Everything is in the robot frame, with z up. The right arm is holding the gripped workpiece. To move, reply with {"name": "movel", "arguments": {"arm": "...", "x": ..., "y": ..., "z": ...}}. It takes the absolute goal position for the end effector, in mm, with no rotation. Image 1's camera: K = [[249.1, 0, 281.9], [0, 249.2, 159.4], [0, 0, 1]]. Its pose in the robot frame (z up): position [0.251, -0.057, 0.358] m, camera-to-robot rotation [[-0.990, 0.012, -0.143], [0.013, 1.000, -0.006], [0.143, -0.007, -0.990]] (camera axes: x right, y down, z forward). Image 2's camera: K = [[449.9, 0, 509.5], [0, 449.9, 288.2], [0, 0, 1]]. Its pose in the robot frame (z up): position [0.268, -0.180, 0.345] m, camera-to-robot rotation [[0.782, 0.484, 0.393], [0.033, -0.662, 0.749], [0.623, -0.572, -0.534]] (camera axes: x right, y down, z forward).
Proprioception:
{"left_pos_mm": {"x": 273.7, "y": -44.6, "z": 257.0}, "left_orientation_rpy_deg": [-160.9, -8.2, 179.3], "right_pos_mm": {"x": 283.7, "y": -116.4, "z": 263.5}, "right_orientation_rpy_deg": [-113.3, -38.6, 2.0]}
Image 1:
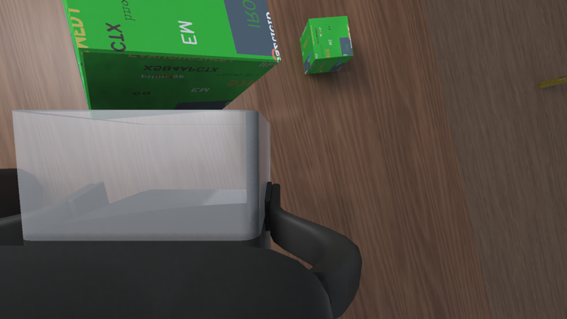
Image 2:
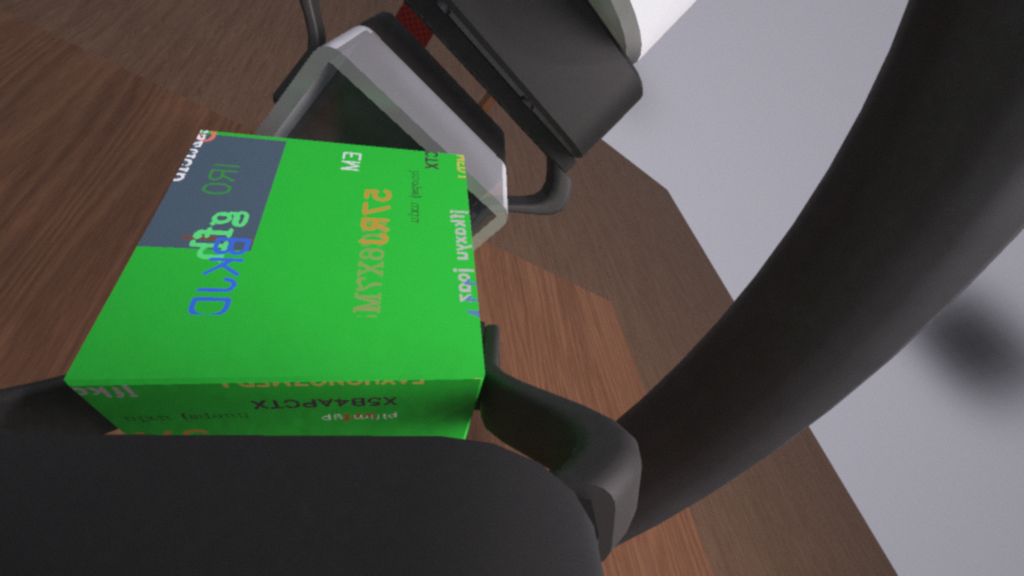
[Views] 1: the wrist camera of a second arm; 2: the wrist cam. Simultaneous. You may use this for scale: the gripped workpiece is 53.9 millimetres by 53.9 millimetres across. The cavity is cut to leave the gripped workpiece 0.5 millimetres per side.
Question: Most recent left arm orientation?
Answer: [-160.9, -8.2, 179.3]
